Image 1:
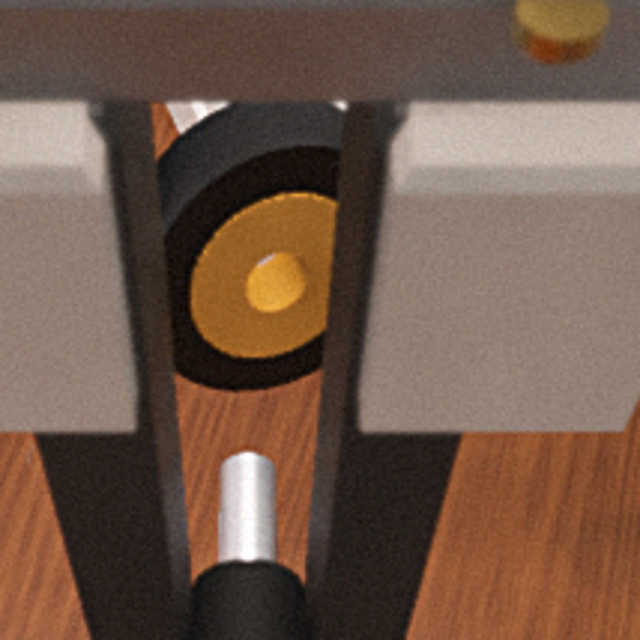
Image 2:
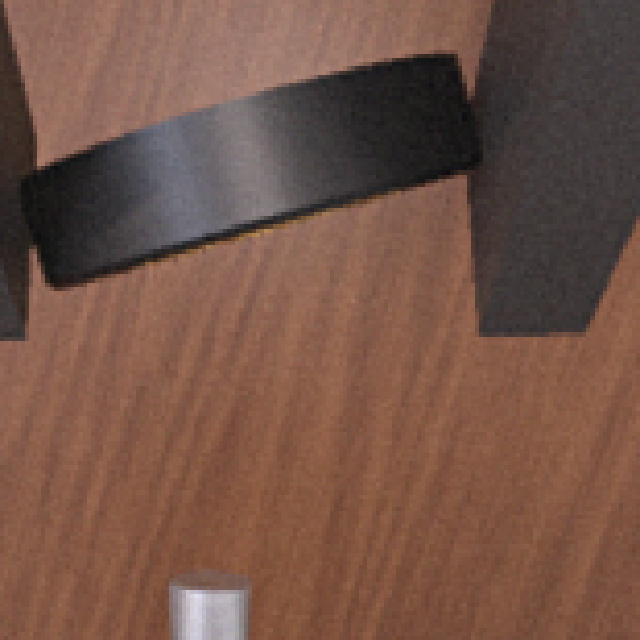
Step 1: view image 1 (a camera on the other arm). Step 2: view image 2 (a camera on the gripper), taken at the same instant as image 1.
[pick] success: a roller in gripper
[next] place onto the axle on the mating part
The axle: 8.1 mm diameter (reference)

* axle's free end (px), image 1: (248, 473)
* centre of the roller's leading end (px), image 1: (277, 282)
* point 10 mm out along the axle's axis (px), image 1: (248, 416)
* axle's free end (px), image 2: (211, 581)
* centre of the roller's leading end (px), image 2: (266, 230)
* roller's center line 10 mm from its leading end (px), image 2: (236, 126)
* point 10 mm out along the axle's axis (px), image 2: (214, 483)
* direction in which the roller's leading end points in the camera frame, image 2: [0.27, 0.95, 0.14]
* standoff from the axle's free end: 35 mm
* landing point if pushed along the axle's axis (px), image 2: (255, 584)
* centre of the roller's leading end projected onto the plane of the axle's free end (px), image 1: (279, 470)
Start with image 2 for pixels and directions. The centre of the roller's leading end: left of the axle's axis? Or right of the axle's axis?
right
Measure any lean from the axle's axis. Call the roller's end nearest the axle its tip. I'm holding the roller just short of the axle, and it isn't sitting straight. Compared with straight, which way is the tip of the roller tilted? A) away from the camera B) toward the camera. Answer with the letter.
B
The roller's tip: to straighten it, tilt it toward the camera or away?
Away, by 3.2°.
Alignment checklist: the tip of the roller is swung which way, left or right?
right
